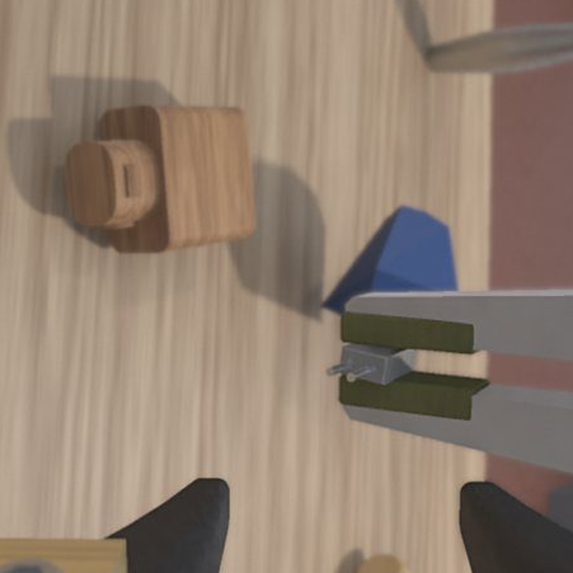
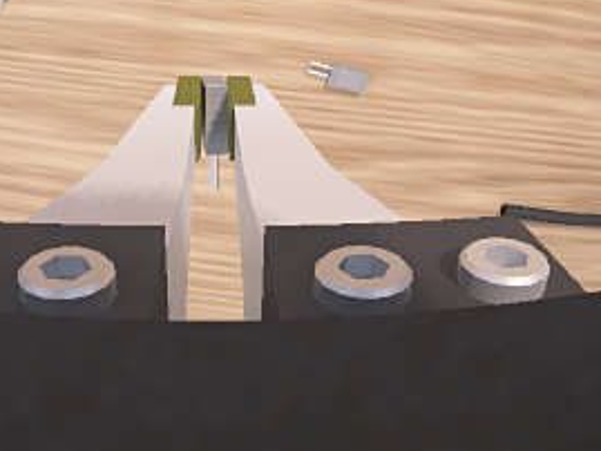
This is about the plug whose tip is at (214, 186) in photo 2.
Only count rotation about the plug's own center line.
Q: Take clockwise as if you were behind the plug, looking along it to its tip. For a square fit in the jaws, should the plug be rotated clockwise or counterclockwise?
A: clockwise
